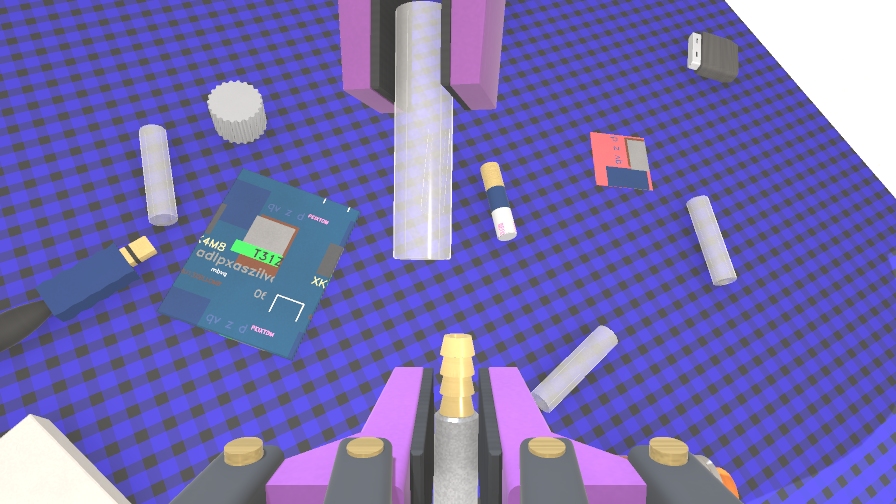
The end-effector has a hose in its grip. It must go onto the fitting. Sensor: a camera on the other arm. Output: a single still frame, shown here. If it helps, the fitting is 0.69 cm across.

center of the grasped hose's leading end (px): (422, 258)
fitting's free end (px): (457, 335)
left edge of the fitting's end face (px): (444, 335)
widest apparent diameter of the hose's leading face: 58 px
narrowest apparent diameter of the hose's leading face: 2 px
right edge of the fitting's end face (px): (471, 335)
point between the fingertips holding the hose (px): (424, 100)
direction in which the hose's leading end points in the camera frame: [-0.01, 1.00, 0.03]
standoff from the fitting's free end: 14.7 mm
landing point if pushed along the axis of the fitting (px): (421, 328)
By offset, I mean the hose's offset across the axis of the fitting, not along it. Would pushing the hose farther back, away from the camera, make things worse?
Yes
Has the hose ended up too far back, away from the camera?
Yes
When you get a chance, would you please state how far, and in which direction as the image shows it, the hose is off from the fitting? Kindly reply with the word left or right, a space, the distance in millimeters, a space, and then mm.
left 7.5 mm
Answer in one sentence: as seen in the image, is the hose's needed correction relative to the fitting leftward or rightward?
Its needed correction is rightward.
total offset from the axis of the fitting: 11.5 mm
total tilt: 0°
